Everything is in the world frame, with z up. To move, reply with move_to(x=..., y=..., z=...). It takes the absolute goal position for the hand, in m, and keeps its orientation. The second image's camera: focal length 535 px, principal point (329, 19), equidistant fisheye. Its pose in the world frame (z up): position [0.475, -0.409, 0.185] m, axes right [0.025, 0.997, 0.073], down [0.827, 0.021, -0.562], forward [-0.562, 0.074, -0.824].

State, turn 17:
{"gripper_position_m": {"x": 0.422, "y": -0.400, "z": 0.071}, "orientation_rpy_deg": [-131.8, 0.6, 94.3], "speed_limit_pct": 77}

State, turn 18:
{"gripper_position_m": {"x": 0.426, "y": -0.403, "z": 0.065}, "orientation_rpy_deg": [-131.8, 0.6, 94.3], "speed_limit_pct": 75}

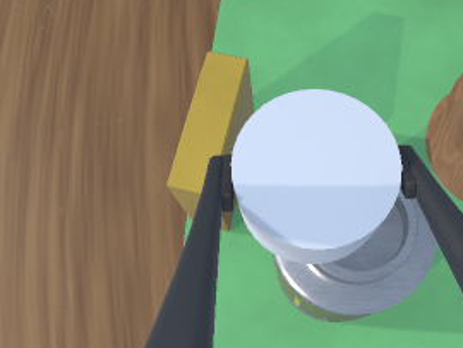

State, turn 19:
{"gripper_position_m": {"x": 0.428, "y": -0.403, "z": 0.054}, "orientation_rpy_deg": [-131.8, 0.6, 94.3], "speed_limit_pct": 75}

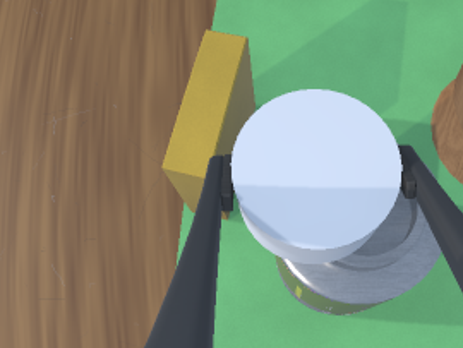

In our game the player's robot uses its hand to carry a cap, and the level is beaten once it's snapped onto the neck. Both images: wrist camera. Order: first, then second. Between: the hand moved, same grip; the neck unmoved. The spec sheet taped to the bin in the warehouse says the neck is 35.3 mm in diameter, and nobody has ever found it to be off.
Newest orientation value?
[-131.8, 0.6, 94.3]

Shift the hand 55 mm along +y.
move_to(x=0.428, y=-0.348, z=0.054)
